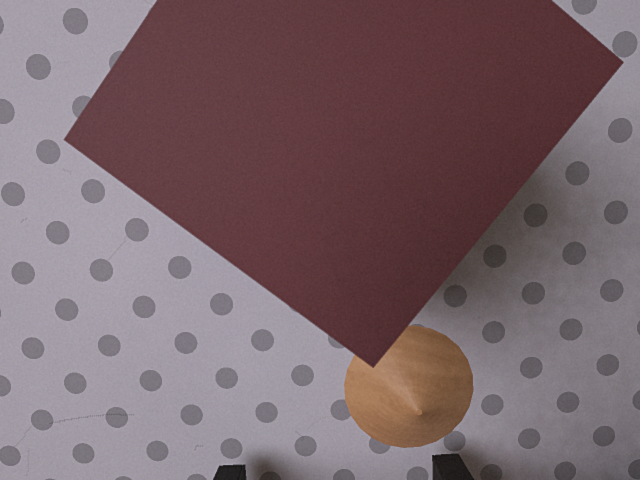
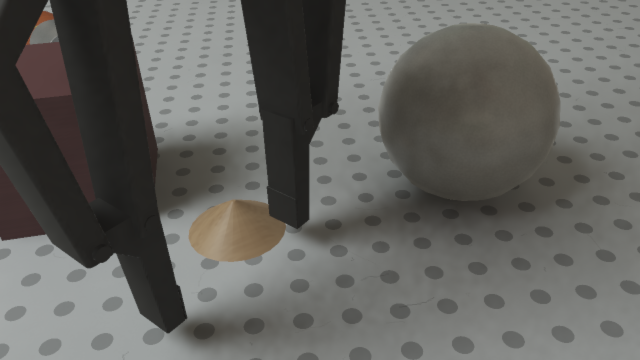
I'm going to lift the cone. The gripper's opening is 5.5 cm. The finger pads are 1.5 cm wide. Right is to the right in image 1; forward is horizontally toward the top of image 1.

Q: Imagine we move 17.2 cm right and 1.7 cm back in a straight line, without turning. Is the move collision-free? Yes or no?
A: No
